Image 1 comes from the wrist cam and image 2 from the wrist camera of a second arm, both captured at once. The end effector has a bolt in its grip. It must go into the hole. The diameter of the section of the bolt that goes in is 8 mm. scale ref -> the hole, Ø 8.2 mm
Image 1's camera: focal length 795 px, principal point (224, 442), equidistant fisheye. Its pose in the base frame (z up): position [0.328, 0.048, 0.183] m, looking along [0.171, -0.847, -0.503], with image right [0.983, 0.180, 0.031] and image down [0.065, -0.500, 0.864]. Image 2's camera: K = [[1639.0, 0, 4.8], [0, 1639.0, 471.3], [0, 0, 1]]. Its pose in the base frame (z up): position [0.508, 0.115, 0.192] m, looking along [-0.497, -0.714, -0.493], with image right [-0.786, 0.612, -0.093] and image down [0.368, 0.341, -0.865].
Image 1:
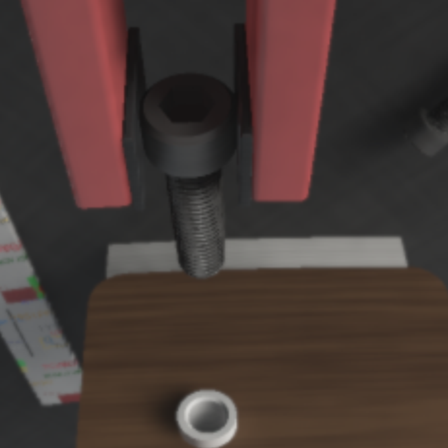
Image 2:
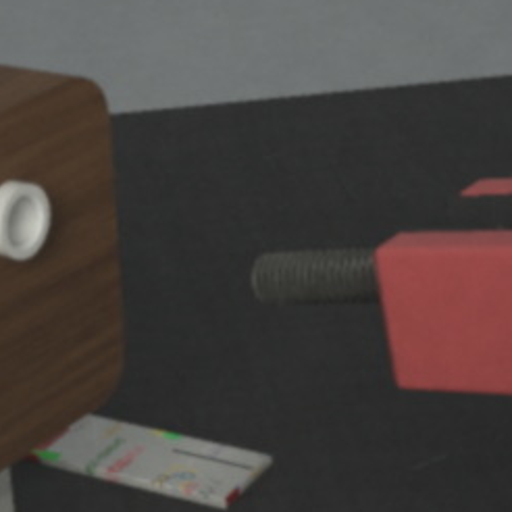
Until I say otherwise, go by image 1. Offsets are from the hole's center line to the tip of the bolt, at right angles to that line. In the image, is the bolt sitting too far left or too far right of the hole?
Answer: Right
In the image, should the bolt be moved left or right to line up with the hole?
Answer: Left
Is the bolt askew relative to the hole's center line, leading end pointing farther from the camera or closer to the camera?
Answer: Farther
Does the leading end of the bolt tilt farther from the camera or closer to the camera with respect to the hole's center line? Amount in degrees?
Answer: Farther, 13.1°
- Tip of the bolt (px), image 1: (201, 258)
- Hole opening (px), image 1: (206, 414)
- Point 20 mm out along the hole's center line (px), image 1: (203, 359)
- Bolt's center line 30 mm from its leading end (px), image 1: (191, 146)
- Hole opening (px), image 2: (25, 222)
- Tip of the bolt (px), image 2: (266, 279)
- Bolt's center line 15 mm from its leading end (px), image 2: (352, 276)
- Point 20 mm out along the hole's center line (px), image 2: (119, 243)
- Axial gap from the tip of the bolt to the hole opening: 48.3 mm
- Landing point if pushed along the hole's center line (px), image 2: (22, 223)
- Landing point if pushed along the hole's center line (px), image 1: (210, 414)
